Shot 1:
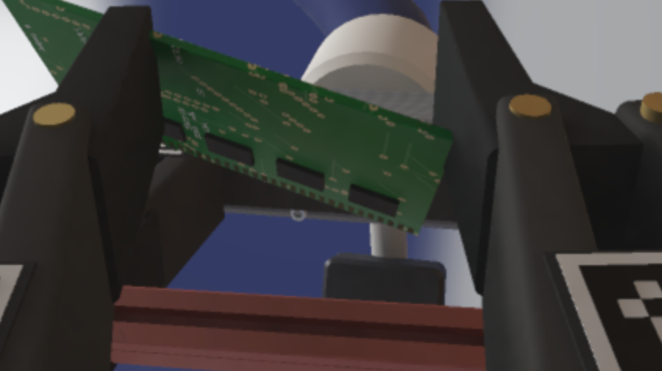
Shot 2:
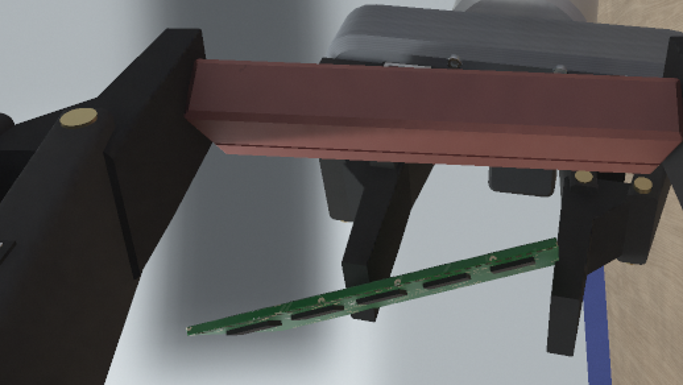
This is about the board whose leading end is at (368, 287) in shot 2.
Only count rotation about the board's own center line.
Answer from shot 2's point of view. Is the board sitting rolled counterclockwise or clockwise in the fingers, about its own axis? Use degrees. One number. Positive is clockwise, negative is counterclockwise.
-21
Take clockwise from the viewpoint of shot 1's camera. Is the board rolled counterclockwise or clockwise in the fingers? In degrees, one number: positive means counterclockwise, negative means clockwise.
-21
